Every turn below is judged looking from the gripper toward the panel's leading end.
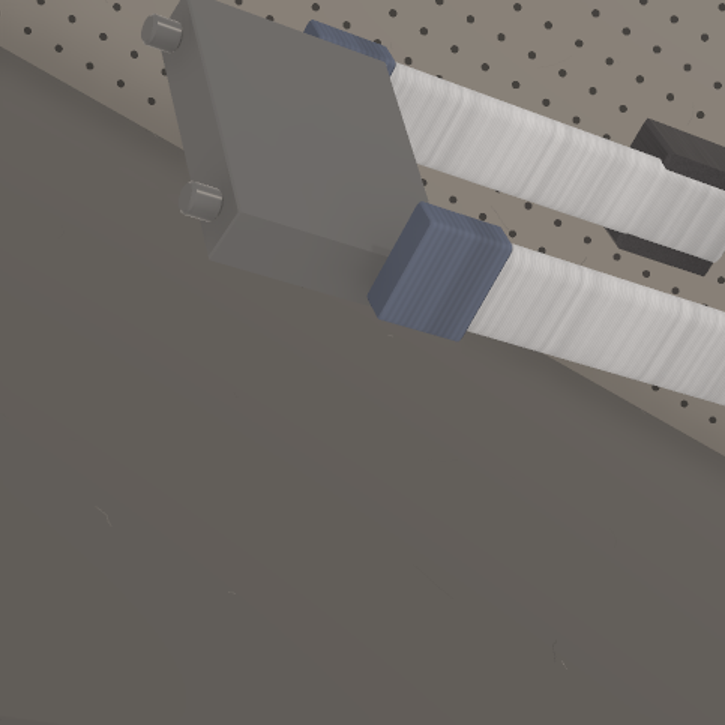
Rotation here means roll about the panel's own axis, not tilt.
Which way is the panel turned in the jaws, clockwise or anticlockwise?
anticlockwise
